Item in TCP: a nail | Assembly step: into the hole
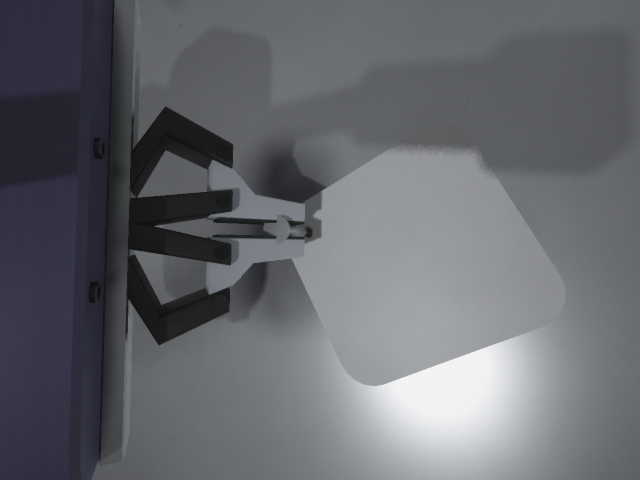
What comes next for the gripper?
It's lined up and straight, so push it straight in.
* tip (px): (306, 232)
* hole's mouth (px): (306, 232)
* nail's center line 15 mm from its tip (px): (291, 231)
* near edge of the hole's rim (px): (312, 233)
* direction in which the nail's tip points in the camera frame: [0.35, 0.02, 0.93]
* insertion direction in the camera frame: [0.36, 0.02, 0.93]
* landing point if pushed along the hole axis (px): (306, 232)
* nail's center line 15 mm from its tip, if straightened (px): (291, 230)
